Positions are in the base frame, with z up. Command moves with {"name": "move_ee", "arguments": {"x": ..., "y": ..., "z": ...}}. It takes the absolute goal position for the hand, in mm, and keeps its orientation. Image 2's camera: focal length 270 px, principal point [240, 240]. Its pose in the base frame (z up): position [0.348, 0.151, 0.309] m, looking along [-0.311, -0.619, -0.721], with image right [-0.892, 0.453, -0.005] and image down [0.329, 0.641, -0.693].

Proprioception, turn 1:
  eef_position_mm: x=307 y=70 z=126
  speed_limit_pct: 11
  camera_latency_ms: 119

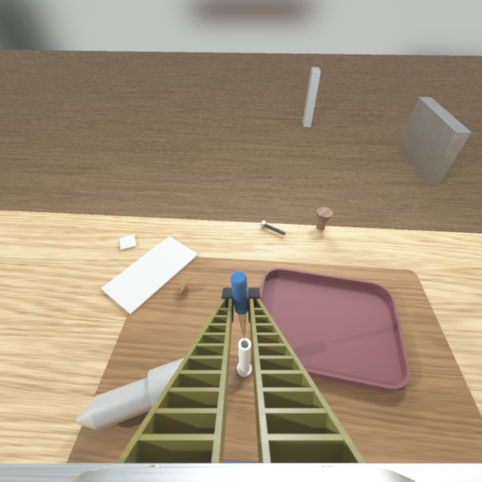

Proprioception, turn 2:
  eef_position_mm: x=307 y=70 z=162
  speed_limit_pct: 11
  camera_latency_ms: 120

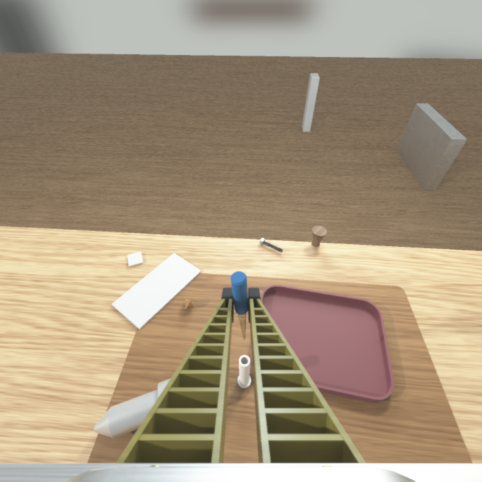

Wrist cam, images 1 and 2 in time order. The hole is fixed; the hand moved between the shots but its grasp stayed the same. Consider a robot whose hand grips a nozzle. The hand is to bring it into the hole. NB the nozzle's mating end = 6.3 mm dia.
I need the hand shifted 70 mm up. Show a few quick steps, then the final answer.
Now at x=307 y=70 z=162
Move by x=0 y=0 z=70
x: 307 + 0 = 307
y: 70 + 0 = 70
z: 162 + 70 = 232
=> {"name": "move_ee", "arguments": {"x": 307, "y": 70, "z": 232}}

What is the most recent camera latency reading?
120 ms

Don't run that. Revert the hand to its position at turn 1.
{"name": "move_ee", "arguments": {"x": 307, "y": 70, "z": 126}}
